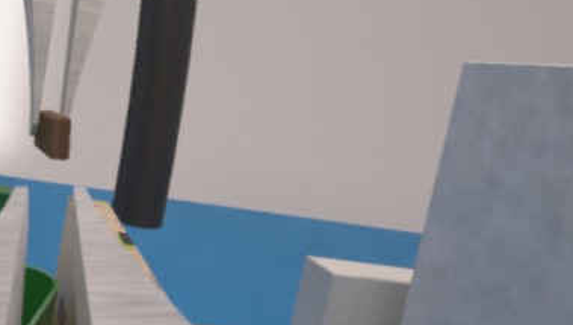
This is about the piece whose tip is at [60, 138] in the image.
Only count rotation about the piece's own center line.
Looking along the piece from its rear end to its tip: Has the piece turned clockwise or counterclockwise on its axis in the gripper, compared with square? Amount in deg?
7.9 degrees clockwise

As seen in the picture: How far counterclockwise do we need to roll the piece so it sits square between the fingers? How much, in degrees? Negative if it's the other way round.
-7.9

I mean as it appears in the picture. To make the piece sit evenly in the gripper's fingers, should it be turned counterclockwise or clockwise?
clockwise
